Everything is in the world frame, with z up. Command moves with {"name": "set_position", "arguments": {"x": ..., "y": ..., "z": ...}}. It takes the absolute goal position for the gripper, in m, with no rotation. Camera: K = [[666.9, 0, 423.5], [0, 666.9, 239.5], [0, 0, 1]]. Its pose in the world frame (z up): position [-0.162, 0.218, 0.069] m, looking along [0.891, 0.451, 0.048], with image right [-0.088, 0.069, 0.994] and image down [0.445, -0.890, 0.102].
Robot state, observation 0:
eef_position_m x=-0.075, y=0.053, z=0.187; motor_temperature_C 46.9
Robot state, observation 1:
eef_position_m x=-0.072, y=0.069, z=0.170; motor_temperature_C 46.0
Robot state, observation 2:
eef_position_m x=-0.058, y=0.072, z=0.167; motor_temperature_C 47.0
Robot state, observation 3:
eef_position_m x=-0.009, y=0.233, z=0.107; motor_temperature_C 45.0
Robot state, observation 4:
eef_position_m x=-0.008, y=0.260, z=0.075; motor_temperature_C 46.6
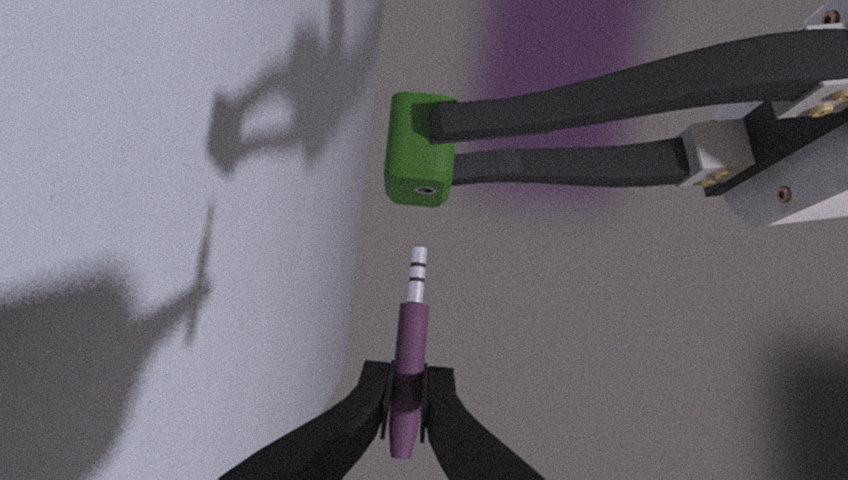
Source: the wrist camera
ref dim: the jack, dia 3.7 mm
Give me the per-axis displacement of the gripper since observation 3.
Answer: x=0.001, y=0.027, z=-0.032
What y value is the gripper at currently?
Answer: 0.260 m
